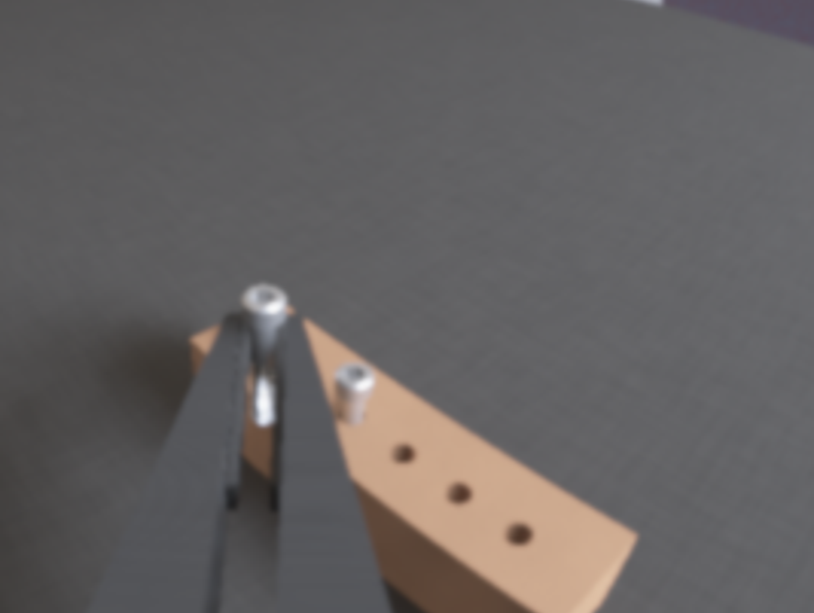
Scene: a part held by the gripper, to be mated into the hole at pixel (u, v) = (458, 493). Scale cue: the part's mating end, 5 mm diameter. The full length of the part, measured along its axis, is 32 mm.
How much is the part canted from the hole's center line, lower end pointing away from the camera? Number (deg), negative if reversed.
-1.2
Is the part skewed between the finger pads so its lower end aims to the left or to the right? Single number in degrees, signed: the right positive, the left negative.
-1.3
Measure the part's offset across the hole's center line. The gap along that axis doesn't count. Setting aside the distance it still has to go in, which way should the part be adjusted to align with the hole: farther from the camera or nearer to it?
Nearer
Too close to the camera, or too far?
Too far.
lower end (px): [263, 415]
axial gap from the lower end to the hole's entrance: 3.1 mm
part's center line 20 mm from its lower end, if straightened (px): [261, 345]
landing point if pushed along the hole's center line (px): [263, 425]
